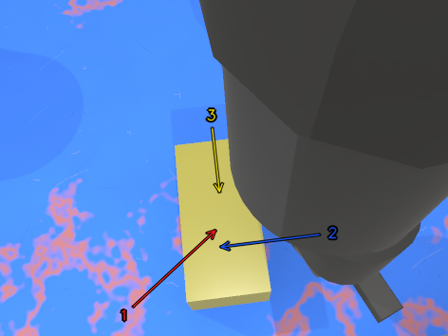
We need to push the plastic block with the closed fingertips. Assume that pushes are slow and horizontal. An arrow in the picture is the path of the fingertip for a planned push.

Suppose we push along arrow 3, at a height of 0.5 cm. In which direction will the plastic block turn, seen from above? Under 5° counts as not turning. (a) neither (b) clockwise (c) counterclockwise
a
